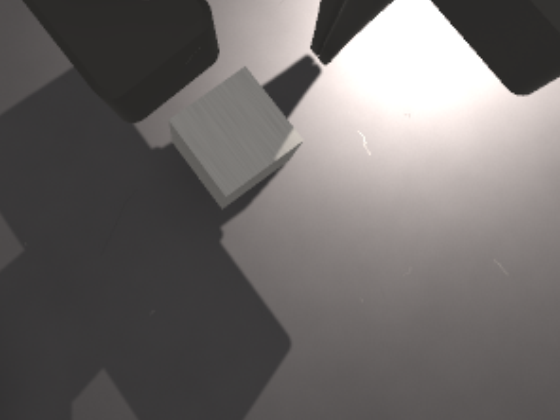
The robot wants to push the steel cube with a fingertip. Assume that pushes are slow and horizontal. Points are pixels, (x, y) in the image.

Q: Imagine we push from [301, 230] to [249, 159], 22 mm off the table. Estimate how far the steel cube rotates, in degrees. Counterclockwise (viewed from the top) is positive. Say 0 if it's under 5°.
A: 0

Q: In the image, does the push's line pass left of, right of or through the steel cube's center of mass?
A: Through it

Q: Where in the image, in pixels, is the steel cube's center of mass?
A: [233, 141]

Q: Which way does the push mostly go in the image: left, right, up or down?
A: up
